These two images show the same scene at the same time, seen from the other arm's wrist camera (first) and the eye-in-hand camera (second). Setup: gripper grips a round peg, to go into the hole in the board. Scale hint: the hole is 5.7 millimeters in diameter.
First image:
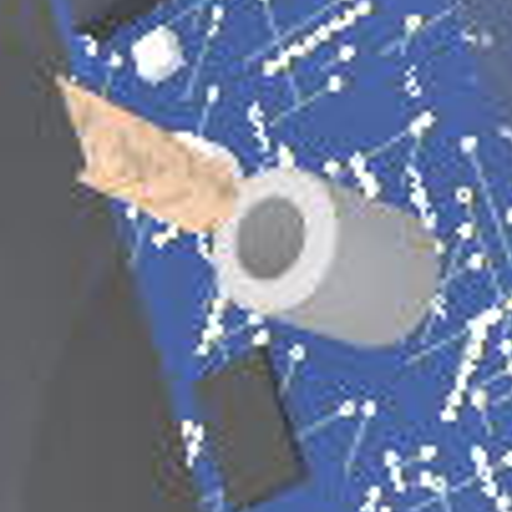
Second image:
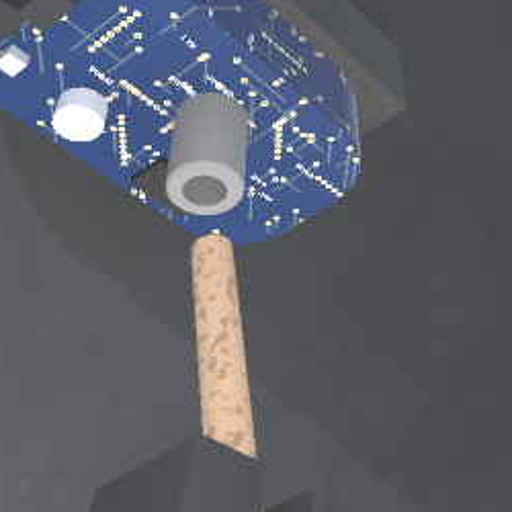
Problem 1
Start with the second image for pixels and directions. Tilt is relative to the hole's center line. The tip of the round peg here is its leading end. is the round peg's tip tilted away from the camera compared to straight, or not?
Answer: yes

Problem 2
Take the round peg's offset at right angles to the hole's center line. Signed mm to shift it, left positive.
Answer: 1.5 mm

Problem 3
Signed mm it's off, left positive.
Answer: -1.5 mm

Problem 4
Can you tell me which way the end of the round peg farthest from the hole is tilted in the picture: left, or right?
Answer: Right

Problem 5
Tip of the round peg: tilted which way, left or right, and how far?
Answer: 8° to the left

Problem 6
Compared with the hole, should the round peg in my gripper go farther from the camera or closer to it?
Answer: It should go farther from the camera.
